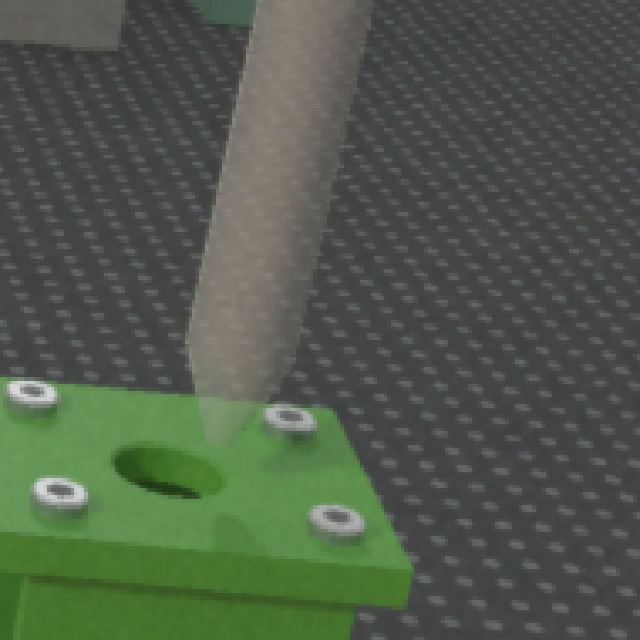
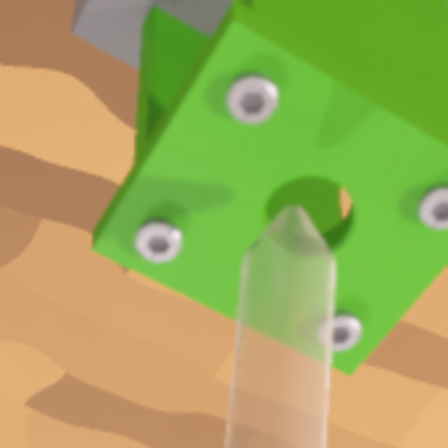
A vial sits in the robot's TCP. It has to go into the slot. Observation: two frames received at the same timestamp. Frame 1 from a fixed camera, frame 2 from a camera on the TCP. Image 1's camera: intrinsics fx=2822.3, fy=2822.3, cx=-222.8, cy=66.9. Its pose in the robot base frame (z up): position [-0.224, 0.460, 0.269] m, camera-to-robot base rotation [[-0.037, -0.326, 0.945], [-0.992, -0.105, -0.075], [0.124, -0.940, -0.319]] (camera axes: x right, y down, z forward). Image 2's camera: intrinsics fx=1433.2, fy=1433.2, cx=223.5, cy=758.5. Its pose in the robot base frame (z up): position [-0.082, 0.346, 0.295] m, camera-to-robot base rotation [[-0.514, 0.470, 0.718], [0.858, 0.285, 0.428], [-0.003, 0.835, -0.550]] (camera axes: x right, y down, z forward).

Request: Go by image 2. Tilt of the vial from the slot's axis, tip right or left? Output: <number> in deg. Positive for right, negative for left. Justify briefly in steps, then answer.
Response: Tip at (293, 214)
20 mm back along its center line: (282, 349)
If it were straight, that would be at (297, 344)
The difference has a component of 15.5 px left
At about 10.34 px/mm, that's 15.5 / 10.34 = 1.5 mm
Its rear end leans asin(1.5 / 20) = 4° that way, so its tip points right
=> 4

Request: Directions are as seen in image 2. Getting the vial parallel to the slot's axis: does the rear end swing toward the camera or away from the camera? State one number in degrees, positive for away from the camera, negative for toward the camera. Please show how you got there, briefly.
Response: If it were straight, the vial would be seen about 36° from end-on
It's seen about 38° from end-on
Its rear end leans 38 - 36 = 2° away from the camera, so its tip points toward the camera
=> -2

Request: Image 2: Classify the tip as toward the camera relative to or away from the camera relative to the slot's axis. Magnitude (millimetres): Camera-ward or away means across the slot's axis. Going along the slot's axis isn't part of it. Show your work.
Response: Image 2: tip at (293, 214), slot at (308, 218)
Image 1: tip at (219, 441), slot at (169, 469)
Let g be the gap along the axis, d the offset away from image 2's camera, and s the offset to the right in image 2
s ≈ -1.6 mm
In image 2 it looks -0.5 mm out along the axis: 0.59 g + 0.81 d + 0.01 s = -0.5
In image 1 it looks 3.2 mm out along the axis: 0.9 g + 0.28 d - 0.33 s = 3.2
Solving: g = 4.1 mm, d = -3.6 mm
=> Toward, 3.6 mm

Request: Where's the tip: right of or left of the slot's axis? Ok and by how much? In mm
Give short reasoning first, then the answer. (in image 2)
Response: Tip at (293, 214), slot at (308, 218)
Gap along the axis ≈ 4.1 mm
Pushed straight in, it lands at (292, 190)
Its miss has a component of 15.1 px left
Scale that way ≈ 9.38 px/mm
Offset = 15.1 / 9.38 = 1.6 mm
=> Left, 1.6 mm
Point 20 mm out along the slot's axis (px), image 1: (208, 260)
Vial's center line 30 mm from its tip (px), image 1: (291, 112)
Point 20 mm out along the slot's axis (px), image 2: (314, 343)
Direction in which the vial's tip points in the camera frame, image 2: [0.08, -0.85, 0.52]
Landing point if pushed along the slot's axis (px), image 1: (211, 483)

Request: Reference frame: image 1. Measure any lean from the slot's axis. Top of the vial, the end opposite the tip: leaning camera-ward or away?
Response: Away

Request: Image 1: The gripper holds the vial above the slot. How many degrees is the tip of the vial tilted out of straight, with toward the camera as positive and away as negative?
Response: +5°
